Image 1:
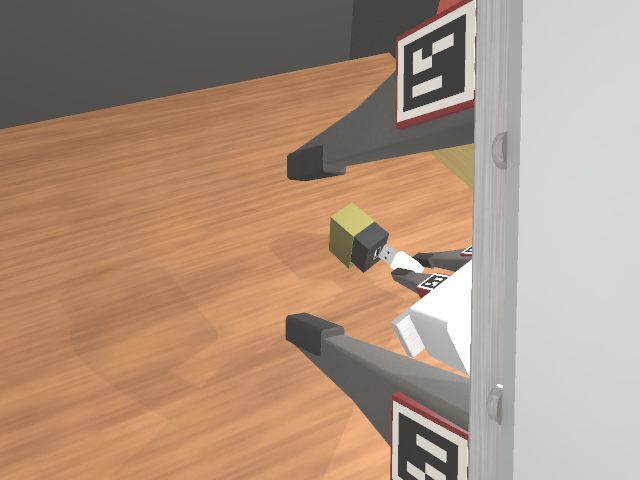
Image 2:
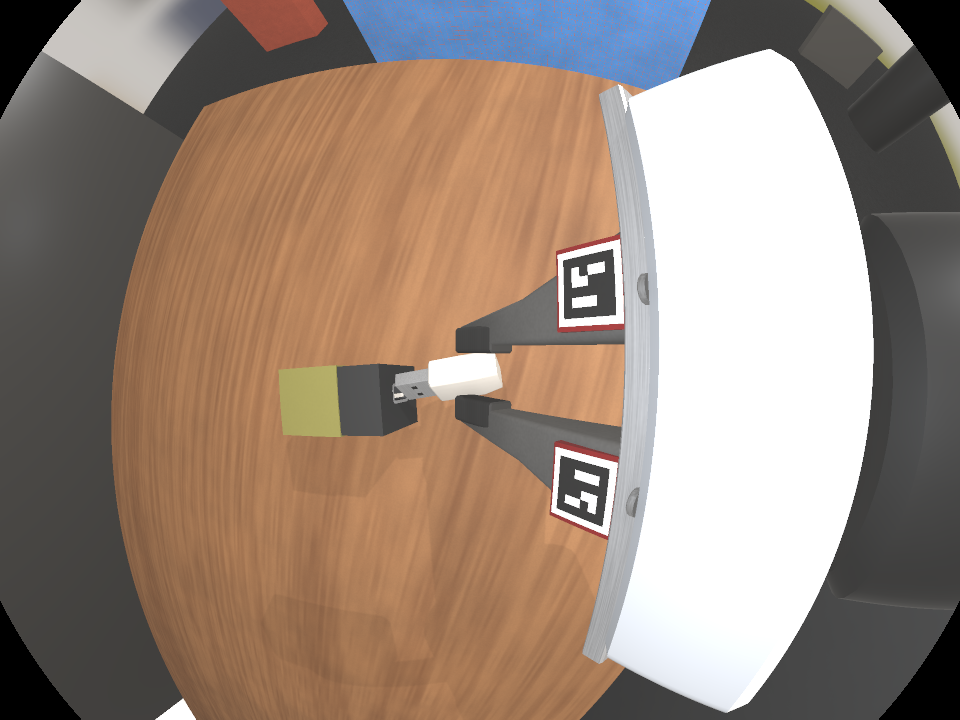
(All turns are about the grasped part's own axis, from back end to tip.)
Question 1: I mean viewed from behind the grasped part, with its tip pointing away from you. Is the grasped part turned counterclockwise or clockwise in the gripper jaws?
Clockwise
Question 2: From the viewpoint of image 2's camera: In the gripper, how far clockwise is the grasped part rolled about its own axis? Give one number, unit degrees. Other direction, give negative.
+30
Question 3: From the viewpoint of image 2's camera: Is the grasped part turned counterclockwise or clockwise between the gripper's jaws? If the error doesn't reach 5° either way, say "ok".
Clockwise
